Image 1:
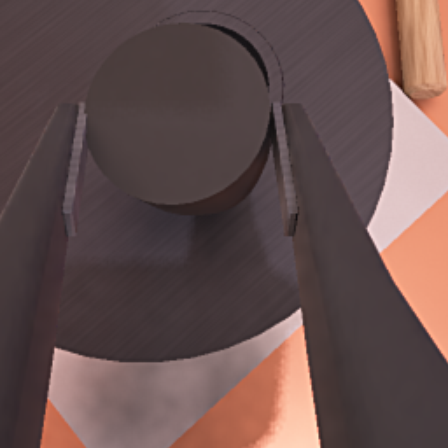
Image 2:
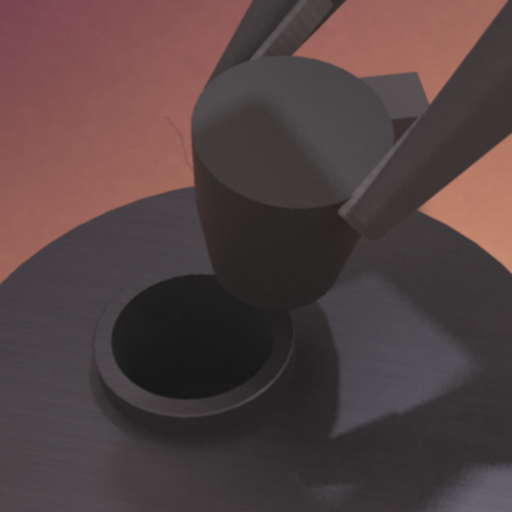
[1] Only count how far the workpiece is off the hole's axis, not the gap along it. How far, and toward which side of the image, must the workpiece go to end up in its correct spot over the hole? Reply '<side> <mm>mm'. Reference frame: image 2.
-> left 18mm

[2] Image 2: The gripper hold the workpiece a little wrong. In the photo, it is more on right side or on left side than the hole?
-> Right side

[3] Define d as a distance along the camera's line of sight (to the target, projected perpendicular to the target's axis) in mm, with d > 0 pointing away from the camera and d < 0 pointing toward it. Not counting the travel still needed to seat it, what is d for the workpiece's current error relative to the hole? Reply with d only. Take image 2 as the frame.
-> 11

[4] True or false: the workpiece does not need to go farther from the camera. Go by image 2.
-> True

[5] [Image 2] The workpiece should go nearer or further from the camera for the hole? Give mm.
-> Nearer, 11 mm.

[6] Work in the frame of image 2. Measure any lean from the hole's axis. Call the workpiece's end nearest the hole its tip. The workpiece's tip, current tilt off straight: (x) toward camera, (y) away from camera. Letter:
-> y

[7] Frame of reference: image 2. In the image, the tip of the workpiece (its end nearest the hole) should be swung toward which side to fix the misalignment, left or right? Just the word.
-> right
